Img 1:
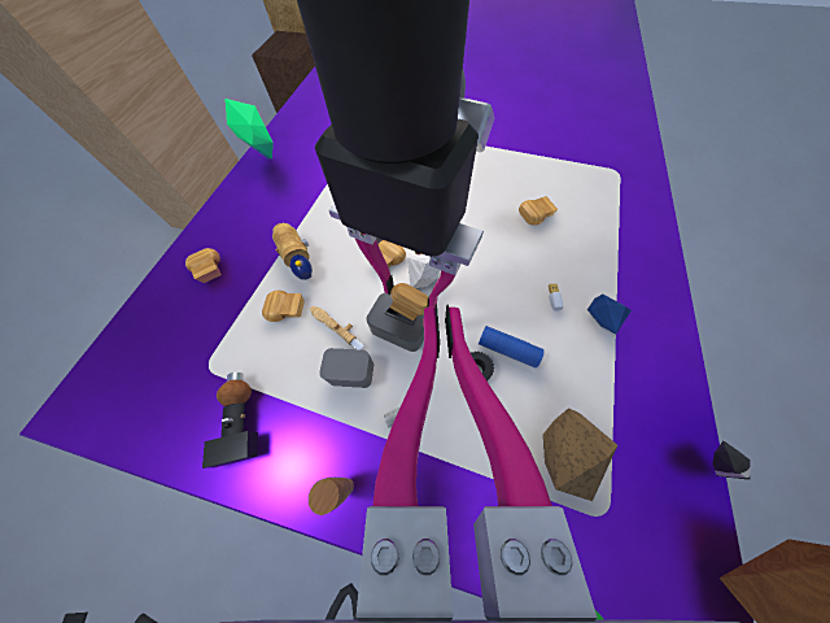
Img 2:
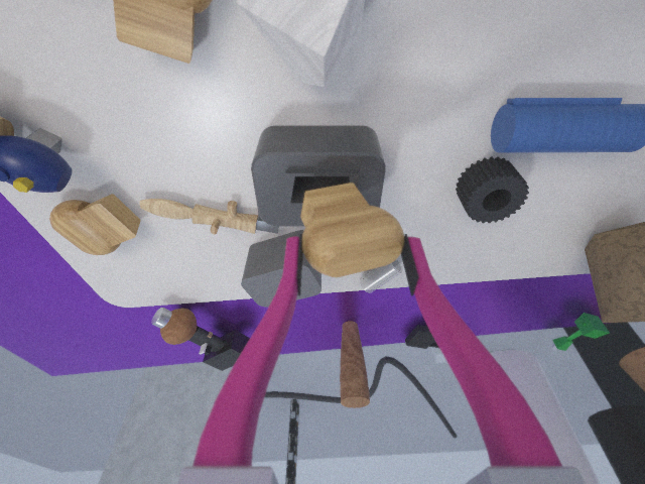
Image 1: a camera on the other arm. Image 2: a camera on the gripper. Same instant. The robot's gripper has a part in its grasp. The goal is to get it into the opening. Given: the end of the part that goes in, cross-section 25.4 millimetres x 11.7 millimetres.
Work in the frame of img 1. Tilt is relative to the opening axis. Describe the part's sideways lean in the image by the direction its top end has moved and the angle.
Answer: Right, 15°
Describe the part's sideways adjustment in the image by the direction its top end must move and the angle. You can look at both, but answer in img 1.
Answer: Left, 15°
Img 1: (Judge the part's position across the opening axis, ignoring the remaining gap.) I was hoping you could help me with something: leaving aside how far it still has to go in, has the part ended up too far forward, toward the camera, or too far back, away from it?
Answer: forward
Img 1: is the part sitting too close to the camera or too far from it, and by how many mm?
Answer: too close to the camera, 1.4 mm
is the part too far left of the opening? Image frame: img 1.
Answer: no
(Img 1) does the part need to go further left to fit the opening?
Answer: yes
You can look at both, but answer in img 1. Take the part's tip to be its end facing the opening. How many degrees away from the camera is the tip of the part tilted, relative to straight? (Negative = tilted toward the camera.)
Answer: 10°
